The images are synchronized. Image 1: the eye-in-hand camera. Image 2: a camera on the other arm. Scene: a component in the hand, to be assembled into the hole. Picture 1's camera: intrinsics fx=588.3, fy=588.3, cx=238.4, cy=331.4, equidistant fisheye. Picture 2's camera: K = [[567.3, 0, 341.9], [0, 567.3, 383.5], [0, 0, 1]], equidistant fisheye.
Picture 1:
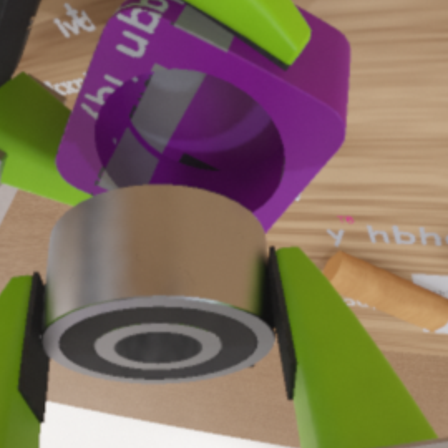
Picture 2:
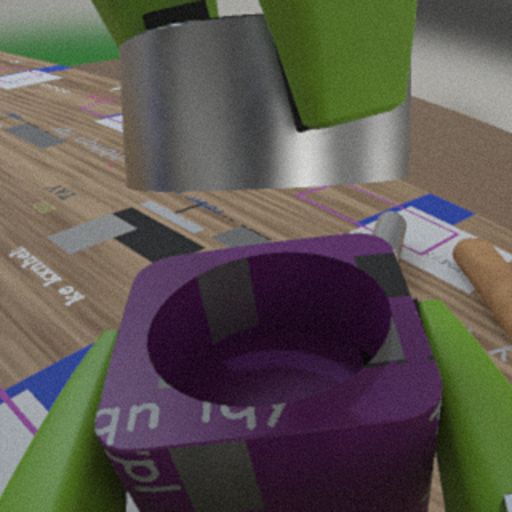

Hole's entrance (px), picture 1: (187, 153)
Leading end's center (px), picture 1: (157, 249)
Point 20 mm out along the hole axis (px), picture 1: (166, 208)
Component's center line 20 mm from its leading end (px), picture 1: (158, 335)
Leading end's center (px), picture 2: (267, 173)
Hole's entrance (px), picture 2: (266, 316)
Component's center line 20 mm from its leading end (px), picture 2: (265, 56)
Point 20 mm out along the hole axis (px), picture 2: (251, 225)
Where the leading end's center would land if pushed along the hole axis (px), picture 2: (286, 308)
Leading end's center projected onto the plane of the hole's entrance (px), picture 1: (188, 167)
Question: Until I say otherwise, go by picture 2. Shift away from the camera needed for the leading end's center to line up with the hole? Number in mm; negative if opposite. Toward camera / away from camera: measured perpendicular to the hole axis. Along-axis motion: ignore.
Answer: -2
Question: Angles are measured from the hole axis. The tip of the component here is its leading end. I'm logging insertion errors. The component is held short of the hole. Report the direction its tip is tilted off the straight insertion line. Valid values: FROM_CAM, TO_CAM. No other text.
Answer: TO_CAM
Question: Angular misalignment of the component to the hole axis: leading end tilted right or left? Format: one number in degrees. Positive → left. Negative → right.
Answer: 6
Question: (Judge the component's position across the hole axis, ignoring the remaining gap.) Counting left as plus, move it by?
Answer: 4 mm
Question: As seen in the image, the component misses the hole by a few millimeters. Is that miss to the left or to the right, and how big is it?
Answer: To the right, 4 mm
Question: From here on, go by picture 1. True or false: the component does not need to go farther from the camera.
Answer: True
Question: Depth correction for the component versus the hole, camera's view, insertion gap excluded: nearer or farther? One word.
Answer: nearer
